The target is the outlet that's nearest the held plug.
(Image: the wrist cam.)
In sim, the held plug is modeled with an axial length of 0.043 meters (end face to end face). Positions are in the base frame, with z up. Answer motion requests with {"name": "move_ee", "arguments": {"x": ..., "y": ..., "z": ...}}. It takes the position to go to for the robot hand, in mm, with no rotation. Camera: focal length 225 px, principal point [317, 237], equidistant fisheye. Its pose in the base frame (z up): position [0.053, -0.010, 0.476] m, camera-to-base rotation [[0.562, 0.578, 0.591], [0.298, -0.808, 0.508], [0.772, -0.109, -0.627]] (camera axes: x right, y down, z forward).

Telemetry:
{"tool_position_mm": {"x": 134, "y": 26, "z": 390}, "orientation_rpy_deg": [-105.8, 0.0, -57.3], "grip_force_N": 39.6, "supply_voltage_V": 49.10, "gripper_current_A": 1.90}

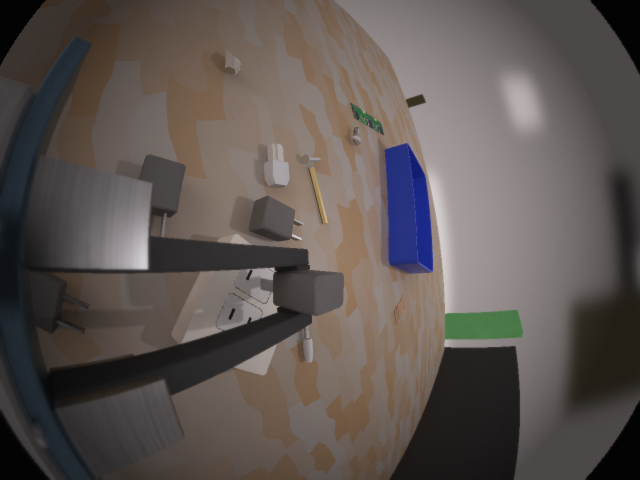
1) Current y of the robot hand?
26
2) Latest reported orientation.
[-105.8, 0.0, -57.3]
